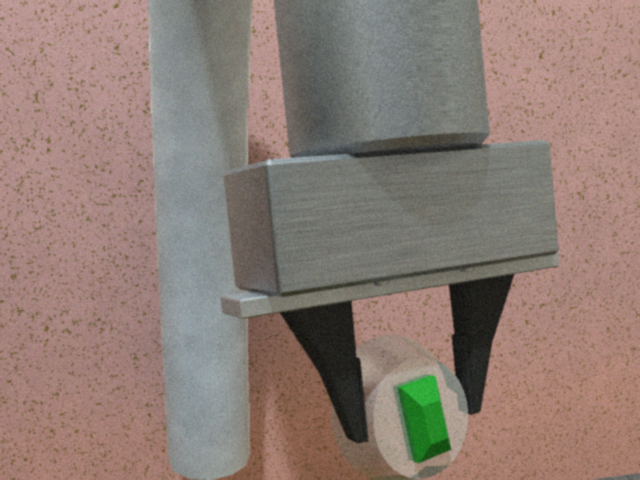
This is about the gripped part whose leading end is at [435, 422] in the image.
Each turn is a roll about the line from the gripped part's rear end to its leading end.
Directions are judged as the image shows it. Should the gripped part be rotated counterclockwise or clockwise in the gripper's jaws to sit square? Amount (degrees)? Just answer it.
clockwise, 7°
